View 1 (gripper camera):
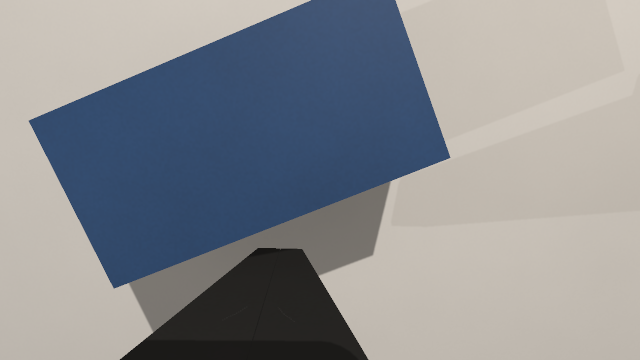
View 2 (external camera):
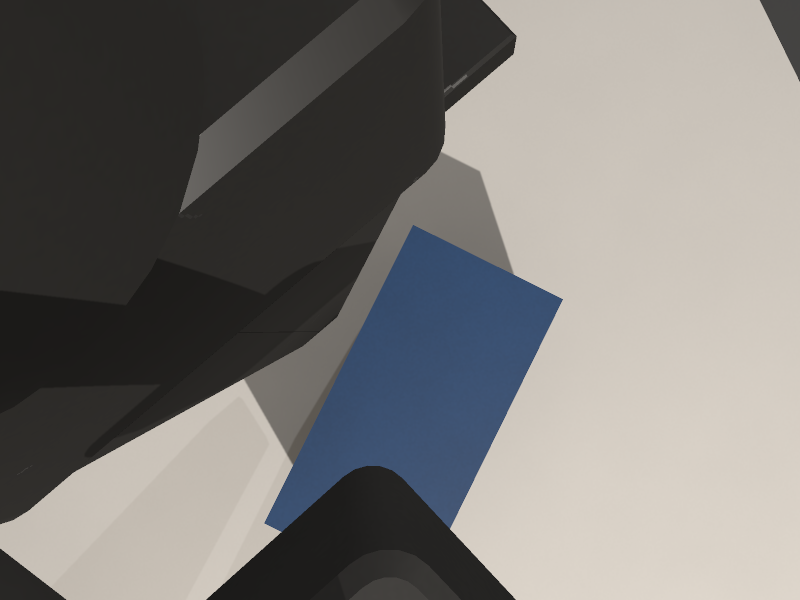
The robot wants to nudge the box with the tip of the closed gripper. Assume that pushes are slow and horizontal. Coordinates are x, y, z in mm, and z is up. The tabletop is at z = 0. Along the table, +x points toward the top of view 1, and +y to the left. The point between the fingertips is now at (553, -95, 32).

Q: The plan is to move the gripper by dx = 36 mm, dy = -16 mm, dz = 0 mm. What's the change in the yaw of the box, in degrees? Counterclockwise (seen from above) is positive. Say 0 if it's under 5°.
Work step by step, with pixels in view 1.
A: The push goes from (280, 272) to (345, 135).
In view 1, it goes mostly up.
The center of mass is at (260, 133). Projected to the push's height, it's at (256, 134).
The push's line passes right of the center of mass.
Pushing up, right of the center of mass, turns it counterclockwise.
Answer: 22
